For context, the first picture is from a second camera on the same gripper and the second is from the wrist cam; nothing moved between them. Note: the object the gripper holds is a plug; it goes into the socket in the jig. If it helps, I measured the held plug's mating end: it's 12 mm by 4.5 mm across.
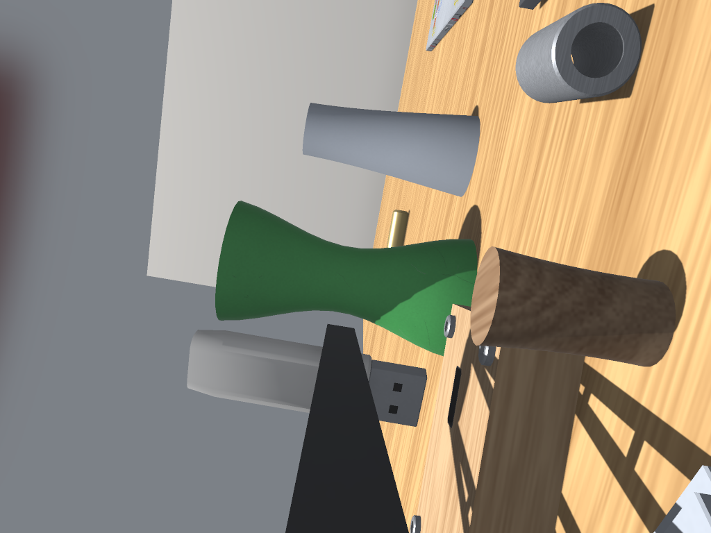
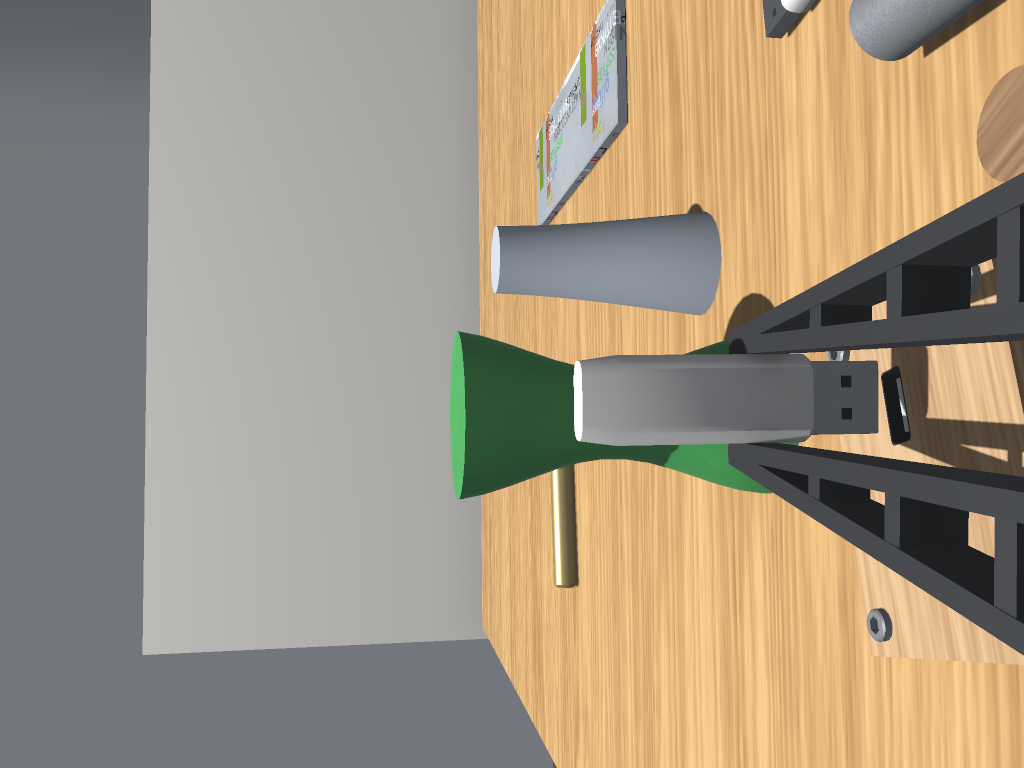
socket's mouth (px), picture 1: [454, 396]
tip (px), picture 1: [421, 397]
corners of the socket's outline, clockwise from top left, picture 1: [456, 366], [461, 370], [451, 427], [447, 420]
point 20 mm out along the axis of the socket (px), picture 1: [367, 382]
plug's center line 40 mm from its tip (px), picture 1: [238, 366]
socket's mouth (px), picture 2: [895, 405]
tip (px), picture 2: [871, 396]
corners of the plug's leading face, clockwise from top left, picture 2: [864, 361], [879, 360], [879, 433], [865, 432]
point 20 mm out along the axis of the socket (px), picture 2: [788, 406]
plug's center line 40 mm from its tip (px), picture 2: [637, 400]
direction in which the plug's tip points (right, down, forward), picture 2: [0.99, -0.01, 0.12]
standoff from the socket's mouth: 8.5 mm
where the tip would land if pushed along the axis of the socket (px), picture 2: [918, 396]
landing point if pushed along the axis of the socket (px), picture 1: [460, 404]
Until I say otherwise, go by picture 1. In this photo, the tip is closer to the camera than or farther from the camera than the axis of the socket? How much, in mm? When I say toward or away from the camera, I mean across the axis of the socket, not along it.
closer, 6.5 mm
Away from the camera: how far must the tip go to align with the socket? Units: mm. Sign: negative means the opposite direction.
6.5
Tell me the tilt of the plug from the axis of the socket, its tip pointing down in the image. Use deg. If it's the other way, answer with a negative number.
0
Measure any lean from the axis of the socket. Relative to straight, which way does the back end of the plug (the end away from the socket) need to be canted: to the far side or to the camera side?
Camera side
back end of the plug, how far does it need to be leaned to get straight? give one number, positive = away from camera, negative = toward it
-2°
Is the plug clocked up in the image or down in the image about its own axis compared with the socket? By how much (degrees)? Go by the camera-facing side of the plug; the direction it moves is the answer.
down, 16°
